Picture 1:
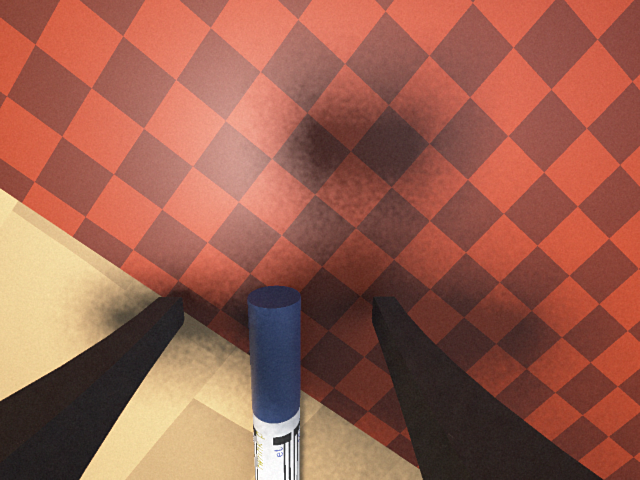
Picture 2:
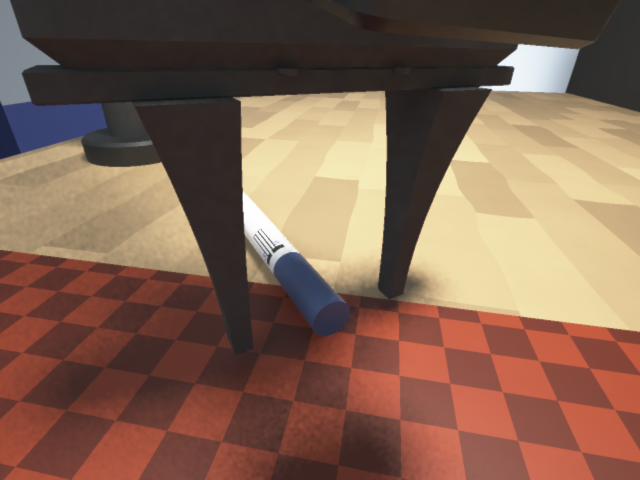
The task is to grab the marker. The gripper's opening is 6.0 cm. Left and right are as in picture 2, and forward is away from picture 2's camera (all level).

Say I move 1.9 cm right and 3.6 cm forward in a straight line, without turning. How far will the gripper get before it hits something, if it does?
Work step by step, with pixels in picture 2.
Path of the gripper's tip: (322, 316) to (360, 266)
Height above the table: 0.6 cm to 0.6 cm
After 2.9 cm, a finger hits the marker at (295, 299).
Answer: About 2.9 cm
